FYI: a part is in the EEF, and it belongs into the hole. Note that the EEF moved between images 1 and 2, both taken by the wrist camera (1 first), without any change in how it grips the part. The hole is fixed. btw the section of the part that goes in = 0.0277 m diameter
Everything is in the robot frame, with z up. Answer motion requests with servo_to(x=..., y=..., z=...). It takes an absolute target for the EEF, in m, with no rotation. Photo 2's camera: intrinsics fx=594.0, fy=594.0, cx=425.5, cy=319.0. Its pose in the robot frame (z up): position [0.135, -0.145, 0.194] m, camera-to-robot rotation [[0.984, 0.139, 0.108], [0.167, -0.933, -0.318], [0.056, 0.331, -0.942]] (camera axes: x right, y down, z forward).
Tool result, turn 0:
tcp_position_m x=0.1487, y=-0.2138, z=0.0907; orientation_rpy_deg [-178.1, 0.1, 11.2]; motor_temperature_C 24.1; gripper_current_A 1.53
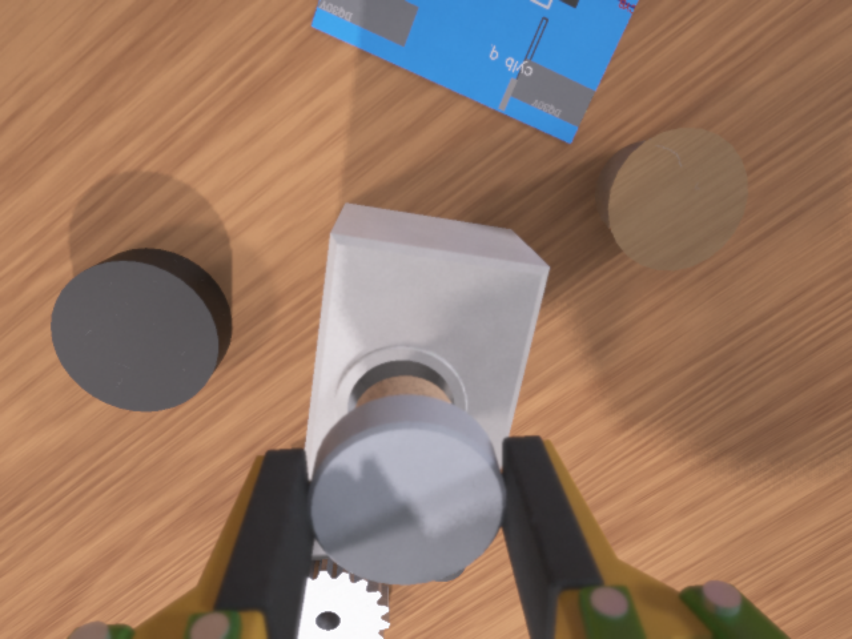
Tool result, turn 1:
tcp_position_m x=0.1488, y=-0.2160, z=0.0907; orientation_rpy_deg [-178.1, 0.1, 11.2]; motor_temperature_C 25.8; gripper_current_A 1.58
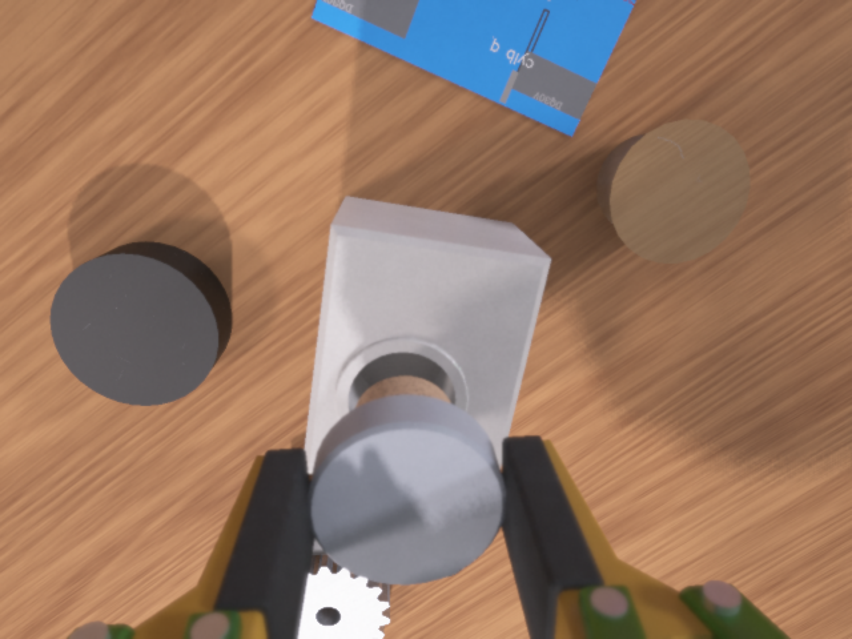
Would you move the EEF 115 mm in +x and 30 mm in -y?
servo_to(x=0.2638, y=-0.2460, z=0.0907)
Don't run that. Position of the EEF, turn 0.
x=0.1487, y=-0.2138, z=0.0907
